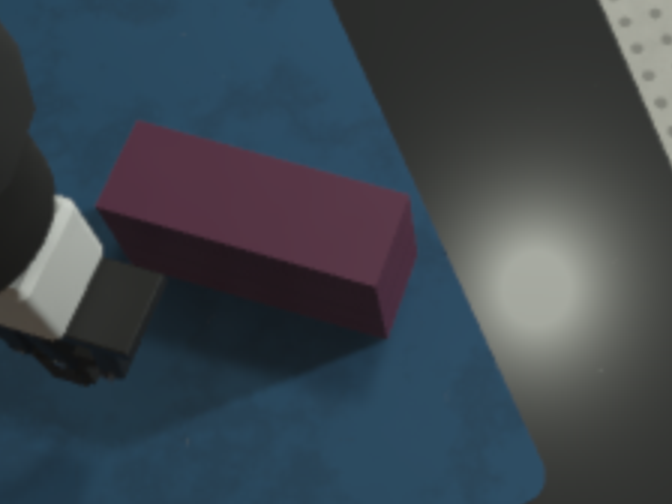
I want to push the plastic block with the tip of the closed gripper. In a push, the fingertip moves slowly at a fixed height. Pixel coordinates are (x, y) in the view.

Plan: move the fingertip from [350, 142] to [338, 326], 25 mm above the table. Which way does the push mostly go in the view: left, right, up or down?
down

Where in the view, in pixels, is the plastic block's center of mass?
[264, 231]

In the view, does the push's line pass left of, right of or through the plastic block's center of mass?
Right of it

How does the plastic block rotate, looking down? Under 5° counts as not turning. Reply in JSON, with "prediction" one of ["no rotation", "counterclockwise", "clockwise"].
{"prediction": "clockwise"}
